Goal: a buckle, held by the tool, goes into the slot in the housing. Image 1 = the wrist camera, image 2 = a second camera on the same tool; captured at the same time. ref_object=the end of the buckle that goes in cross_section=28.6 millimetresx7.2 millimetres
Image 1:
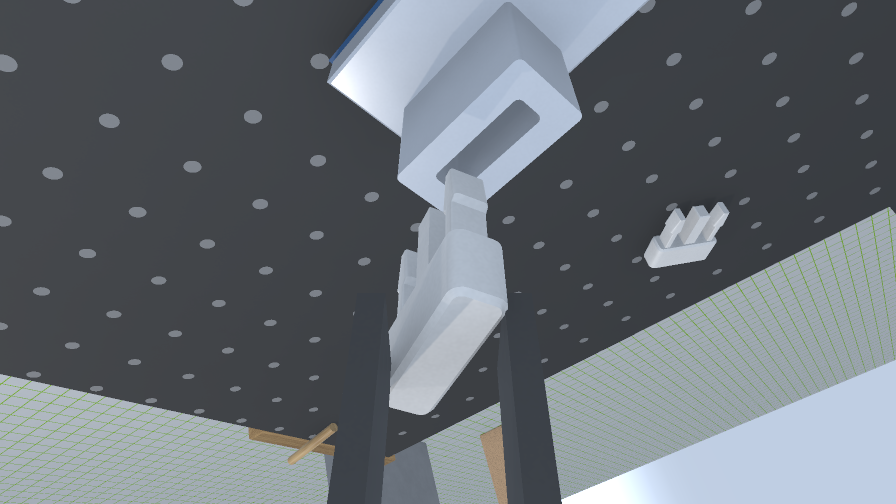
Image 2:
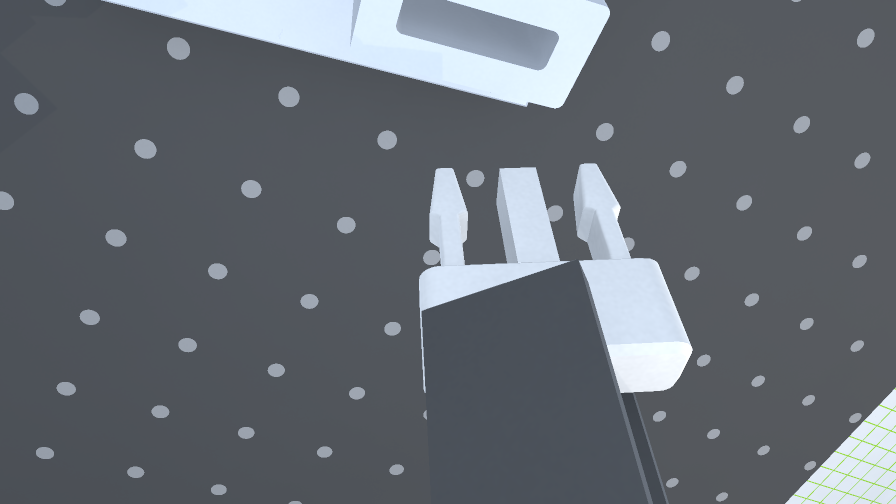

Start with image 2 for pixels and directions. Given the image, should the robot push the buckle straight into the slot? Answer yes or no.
No. Turn the buckle 17 degrees clockwise, as seen from its back end. Shift the buckle 0.7 mm left and 11.1 mm toward the camera. Then guide it straight in.

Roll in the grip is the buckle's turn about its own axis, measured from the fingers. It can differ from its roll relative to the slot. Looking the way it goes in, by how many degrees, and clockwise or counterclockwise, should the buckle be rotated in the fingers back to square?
It should be rotated 25° counterclockwise back to square.
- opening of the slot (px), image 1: (486, 148)
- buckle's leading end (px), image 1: (440, 221)
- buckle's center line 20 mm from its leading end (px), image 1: (439, 289)
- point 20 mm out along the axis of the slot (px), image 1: (490, 197)
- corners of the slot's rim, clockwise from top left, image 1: (433, 176), (518, 97), (542, 118), (457, 194)
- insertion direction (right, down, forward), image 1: [0.00, -0.66, 0.75]
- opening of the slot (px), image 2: (478, 32)
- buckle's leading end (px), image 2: (515, 183)
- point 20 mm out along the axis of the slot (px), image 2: (491, 93)
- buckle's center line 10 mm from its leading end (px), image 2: (524, 226)
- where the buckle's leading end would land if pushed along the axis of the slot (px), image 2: (493, 83)
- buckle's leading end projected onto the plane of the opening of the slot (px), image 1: (440, 143)
